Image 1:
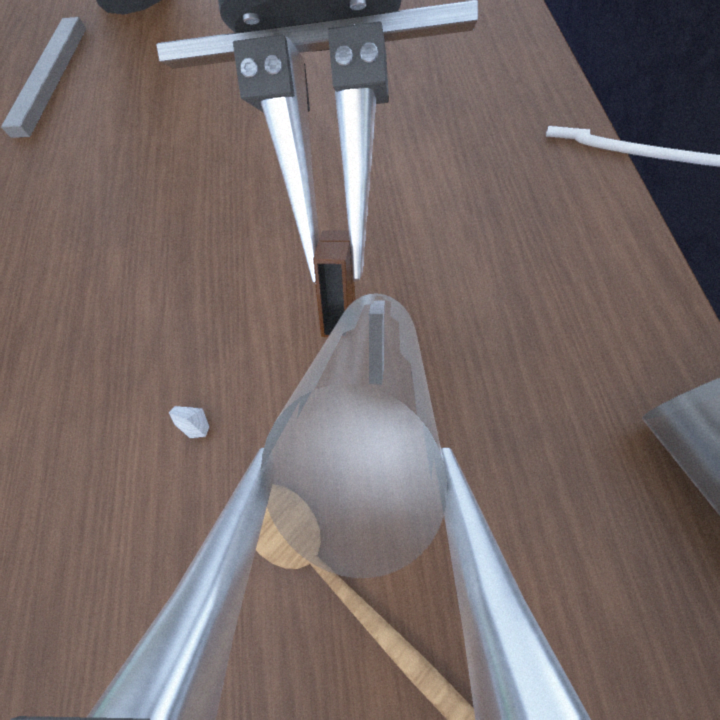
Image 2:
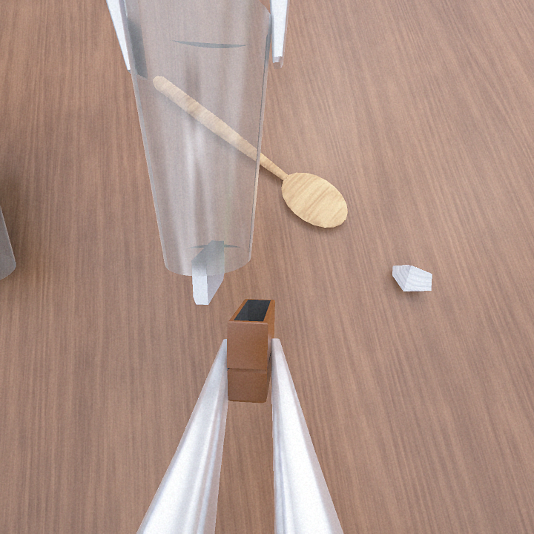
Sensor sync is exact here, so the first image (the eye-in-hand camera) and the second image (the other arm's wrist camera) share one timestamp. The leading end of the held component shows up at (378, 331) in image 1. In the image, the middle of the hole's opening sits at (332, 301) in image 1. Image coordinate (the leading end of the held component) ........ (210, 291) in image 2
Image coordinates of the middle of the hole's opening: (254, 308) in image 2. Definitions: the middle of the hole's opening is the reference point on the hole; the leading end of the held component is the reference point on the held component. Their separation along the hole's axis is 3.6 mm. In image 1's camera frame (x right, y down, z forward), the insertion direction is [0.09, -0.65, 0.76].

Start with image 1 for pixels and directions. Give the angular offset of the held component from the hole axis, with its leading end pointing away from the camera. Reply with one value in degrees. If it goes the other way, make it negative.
12

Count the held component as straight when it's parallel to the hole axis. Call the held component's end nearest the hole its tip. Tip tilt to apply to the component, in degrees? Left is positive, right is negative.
+3°

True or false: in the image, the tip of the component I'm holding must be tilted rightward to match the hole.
False

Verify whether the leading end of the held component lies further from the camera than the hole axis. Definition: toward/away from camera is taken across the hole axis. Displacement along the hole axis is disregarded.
yes

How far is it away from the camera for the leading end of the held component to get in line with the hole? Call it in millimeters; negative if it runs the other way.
-7.8

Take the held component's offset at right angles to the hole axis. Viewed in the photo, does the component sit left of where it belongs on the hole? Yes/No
No

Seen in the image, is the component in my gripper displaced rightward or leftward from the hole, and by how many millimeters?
Rightward, 19.3 mm
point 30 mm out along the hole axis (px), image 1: (320, 351)
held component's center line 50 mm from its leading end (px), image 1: (367, 403)
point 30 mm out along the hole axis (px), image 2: (256, 219)
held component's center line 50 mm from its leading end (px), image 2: (205, 149)
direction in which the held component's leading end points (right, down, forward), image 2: [-0.02, 0.95, 0.30]
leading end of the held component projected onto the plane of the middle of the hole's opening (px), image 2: (210, 300)
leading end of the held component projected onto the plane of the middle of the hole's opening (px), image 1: (379, 326)

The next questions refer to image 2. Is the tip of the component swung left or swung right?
It's swung right.

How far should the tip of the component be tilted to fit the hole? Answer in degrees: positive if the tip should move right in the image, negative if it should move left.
-2°
